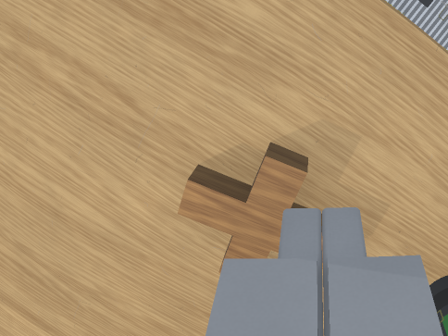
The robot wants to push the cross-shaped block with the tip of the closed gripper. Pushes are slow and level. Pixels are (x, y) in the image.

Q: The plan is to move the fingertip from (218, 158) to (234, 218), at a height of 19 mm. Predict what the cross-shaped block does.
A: It slides, and turns counterclockwise by about 30° (seen from above).
